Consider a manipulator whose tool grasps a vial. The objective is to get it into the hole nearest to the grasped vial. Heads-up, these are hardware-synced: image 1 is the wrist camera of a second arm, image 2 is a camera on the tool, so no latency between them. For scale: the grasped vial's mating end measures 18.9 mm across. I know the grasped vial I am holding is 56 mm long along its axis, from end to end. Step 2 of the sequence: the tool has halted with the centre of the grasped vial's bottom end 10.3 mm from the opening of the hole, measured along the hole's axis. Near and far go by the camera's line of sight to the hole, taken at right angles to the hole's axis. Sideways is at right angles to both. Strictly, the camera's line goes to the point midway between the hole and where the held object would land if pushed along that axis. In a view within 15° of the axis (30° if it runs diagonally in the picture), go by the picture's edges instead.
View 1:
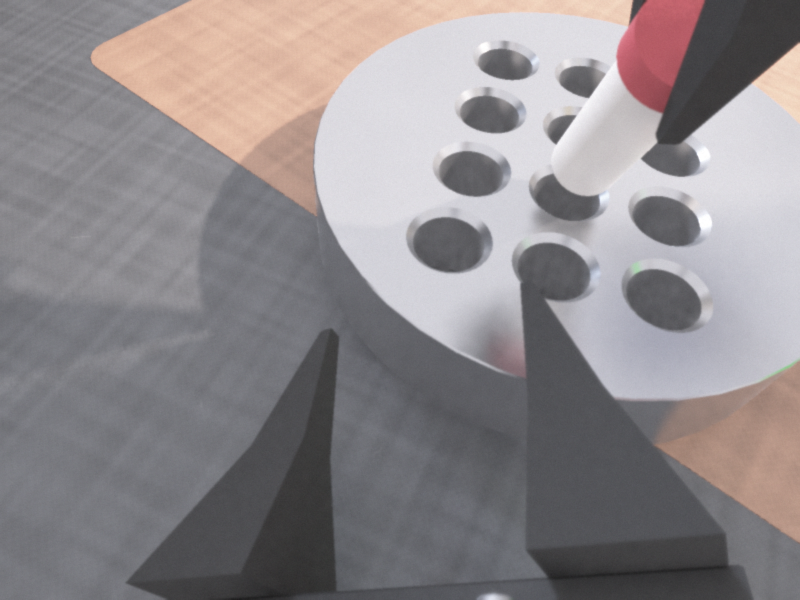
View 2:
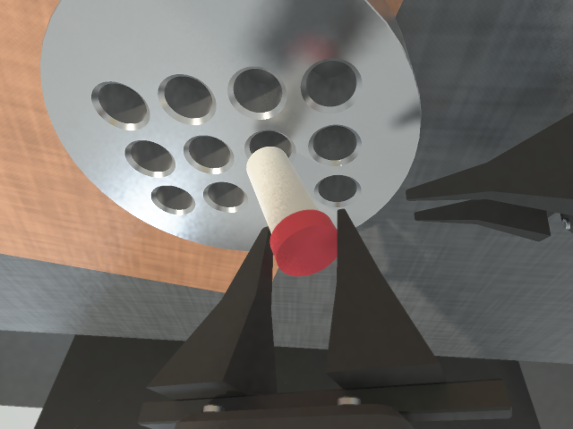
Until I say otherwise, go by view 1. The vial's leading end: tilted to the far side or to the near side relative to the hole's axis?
Far side
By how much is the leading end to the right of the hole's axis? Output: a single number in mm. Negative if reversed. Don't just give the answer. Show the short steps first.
Leading end at [583, 165], hole at [568, 191]
Gap along the axis ≈ 10.3 mm
Pushed straight in, it lands at [572, 191]
Its miss has a component of 3.6 px right
Scale that way ≈ 3.46 px/mm
Offset = 3.6 / 3.46 = 1.0 mm
Answer: +1.0
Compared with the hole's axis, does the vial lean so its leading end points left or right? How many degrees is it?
10° left
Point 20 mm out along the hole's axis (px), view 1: [590, 137]
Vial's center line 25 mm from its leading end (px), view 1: [621, 121]
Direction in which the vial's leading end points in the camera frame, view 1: [-0.07, 0.21, 0.98]
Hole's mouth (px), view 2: [270, 151]
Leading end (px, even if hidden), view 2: [267, 164]
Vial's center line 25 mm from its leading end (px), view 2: [283, 197]
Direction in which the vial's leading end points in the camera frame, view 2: [-0.29, -0.61, 0.74]
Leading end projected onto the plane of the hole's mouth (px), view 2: [269, 149]
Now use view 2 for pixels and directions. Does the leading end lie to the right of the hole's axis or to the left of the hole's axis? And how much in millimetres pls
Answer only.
0.5 mm left
